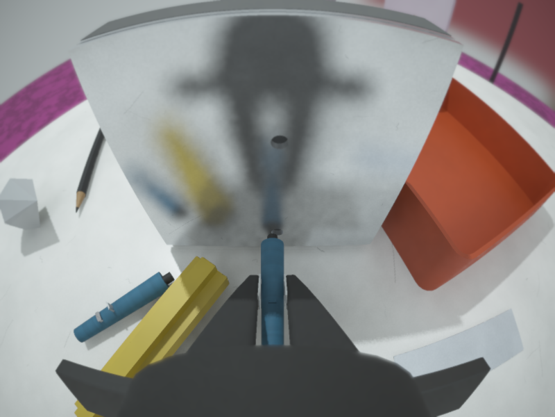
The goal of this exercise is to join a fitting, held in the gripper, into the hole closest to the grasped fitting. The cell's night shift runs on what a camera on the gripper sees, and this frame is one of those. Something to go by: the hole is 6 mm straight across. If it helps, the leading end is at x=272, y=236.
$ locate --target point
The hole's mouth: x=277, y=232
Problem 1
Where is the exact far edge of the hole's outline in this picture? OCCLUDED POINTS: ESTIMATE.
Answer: x=277, y=235

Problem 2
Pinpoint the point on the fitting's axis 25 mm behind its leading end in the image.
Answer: x=272, y=281

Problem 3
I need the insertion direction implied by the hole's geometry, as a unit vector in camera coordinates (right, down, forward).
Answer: [-0.01, -0.81, 0.59]

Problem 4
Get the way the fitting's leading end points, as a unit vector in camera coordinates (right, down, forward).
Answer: [0.00, -0.75, 0.66]

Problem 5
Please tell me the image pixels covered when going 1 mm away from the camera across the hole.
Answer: 1.1

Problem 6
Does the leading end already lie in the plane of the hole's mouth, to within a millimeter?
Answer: yes

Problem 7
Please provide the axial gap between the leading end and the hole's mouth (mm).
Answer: 0.4

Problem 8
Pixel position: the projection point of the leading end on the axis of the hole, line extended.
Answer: x=277, y=232

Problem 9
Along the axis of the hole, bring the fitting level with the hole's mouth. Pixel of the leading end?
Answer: x=272, y=235

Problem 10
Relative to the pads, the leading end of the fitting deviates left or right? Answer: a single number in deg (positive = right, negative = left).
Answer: 0

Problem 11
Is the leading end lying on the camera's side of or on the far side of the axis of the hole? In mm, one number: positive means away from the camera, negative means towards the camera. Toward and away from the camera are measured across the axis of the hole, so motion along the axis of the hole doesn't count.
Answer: 3.3

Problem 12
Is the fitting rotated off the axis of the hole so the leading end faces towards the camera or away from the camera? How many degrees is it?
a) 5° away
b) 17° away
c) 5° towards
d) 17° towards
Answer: a

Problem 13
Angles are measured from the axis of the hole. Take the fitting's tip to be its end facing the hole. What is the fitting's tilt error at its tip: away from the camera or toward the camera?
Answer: The tip is off by 5° away from the camera.

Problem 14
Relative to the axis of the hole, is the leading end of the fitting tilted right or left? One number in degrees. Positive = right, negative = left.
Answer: 0

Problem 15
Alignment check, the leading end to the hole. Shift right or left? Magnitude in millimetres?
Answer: 2.5 mm right

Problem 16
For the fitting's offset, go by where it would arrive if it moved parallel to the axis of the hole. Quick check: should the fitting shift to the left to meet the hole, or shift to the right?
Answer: It should shift to the right.
